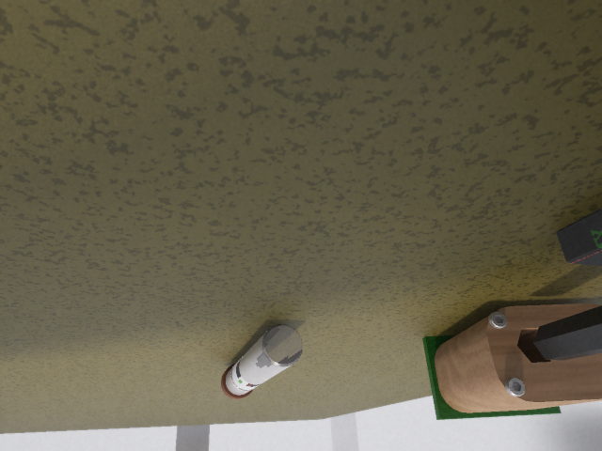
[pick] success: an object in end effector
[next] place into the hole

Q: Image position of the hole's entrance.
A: (535, 344)

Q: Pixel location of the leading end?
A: (551, 343)

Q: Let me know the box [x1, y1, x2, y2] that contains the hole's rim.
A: [517, 327, 554, 362]

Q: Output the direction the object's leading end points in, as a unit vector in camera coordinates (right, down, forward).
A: [-0.04, 0.40, 0.92]

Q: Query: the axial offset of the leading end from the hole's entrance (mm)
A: 9

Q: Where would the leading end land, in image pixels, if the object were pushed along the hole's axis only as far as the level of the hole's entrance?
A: (538, 347)

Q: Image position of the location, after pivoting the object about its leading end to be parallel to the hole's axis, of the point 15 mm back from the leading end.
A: (576, 334)

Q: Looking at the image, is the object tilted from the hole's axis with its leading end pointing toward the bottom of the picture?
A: No

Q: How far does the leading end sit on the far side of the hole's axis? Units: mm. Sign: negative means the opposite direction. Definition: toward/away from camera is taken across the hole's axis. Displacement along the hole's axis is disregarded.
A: 0

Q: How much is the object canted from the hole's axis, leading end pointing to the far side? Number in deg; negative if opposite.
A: +1.0
